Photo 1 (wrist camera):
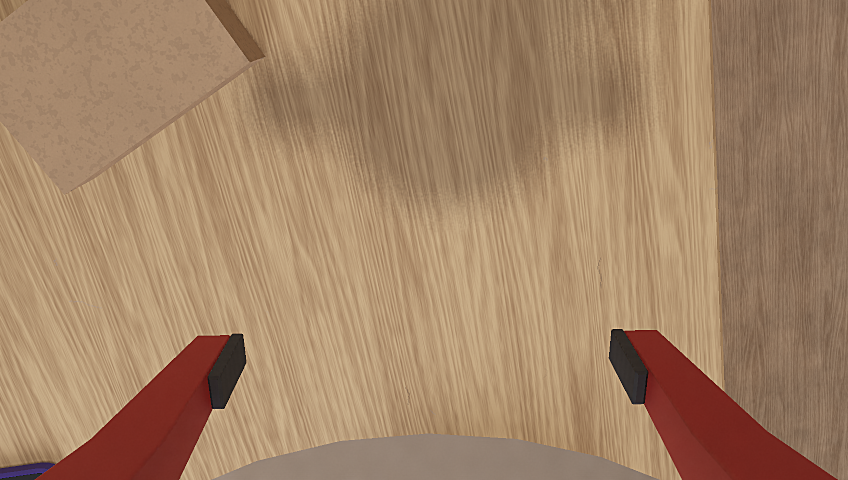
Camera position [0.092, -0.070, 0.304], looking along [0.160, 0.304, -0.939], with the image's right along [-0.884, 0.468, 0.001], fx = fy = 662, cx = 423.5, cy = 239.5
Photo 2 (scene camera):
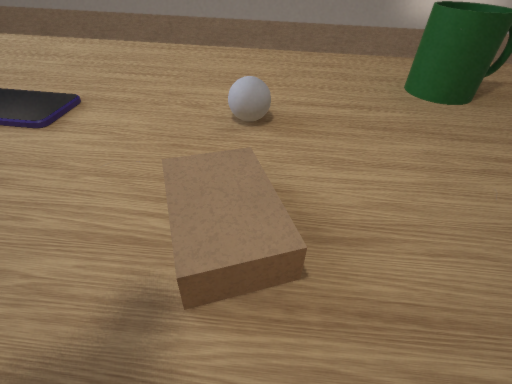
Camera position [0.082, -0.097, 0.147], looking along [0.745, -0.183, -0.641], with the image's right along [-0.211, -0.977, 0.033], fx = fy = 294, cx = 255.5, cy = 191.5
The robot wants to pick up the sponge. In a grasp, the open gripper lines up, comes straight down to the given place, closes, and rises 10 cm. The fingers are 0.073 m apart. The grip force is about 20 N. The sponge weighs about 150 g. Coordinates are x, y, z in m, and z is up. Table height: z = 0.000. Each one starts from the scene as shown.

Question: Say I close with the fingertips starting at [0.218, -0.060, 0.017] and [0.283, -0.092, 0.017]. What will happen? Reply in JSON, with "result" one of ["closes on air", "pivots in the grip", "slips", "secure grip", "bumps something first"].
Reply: {"result": "slips"}

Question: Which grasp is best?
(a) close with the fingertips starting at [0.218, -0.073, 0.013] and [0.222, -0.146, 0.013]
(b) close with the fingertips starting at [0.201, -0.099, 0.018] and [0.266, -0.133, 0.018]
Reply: (a)

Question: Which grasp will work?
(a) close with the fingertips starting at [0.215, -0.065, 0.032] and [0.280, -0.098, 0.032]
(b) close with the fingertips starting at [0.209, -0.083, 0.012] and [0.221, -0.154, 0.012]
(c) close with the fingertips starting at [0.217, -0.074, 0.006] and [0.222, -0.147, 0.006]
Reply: (c)
